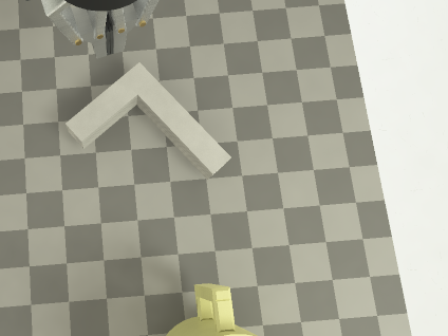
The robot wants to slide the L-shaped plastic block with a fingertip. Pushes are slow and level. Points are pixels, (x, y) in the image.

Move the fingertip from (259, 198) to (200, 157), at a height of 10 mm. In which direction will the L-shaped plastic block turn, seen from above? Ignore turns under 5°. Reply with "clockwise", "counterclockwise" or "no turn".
no turn
